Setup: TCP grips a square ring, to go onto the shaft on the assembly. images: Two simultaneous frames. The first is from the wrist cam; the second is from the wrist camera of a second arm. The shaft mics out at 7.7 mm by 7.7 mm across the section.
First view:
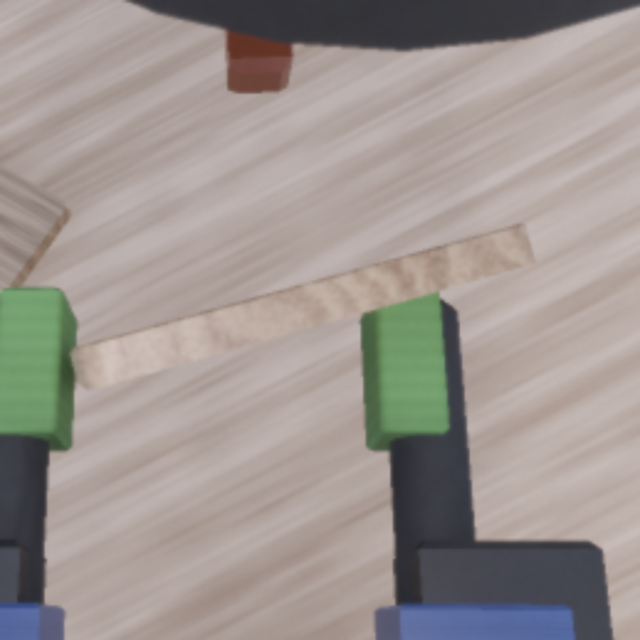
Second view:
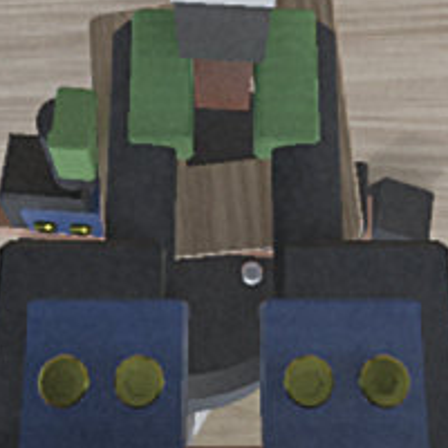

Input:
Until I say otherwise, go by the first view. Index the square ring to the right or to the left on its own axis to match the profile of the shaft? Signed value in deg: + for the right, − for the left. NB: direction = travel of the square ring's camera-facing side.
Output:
-8
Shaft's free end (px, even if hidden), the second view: (223, 87)
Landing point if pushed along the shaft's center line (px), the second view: (215, 69)
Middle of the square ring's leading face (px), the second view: (216, 121)
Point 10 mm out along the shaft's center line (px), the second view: (223, 108)

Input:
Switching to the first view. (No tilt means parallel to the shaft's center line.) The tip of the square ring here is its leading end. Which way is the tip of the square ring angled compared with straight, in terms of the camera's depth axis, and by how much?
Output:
Toward the camera, 14°

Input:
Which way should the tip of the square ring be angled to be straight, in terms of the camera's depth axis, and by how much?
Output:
Away from the camera, 14°
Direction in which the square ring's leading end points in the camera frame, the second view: [-0.23, -0.15, -0.96]

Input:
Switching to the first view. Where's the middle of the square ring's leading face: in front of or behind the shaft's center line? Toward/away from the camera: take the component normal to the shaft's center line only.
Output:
Behind

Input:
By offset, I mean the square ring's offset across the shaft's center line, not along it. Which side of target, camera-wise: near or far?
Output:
Far.

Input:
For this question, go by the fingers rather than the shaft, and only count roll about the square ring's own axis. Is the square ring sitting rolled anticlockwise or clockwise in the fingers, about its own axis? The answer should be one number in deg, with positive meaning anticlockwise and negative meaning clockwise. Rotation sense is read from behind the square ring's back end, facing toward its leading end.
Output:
-11
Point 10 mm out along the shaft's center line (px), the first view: (264, 160)
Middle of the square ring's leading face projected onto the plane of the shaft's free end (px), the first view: (247, 94)

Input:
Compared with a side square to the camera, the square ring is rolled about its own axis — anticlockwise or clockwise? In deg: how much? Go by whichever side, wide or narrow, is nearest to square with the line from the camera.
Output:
Clockwise, 13°

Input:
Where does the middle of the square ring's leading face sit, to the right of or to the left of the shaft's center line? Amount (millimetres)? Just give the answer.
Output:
Left, 2 mm
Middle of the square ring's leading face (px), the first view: (258, 297)

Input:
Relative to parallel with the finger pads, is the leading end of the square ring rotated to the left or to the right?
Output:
Left
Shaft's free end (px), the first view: (259, 83)

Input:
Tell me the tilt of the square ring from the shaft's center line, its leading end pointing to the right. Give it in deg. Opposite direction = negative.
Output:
-12

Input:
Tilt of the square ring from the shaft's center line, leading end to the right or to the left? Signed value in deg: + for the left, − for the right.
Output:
12
